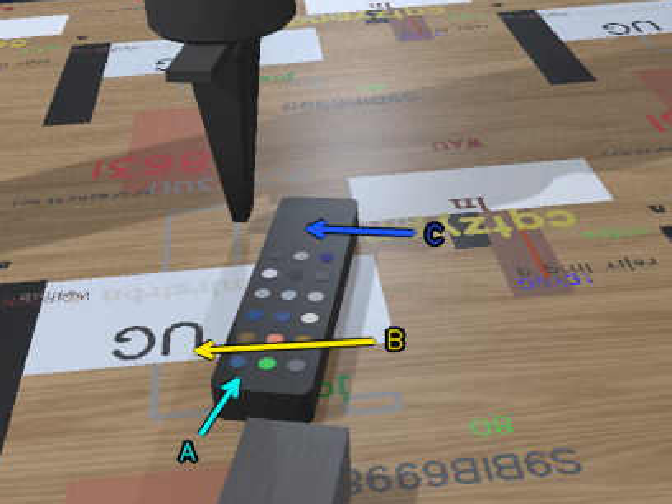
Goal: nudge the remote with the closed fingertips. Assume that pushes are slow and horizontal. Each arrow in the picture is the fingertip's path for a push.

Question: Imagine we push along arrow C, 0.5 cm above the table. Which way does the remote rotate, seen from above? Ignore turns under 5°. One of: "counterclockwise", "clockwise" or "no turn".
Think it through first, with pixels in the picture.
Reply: The push goes from (411, 233) to (309, 228).
In the picture, it goes mostly left.
The center of mass is at (295, 295). Projected to the push's height, it's at (295, 301).
The push's line passes above the center of mass.
Pushing left, above the center of mass, turns it counterclockwise.
Answer: counterclockwise
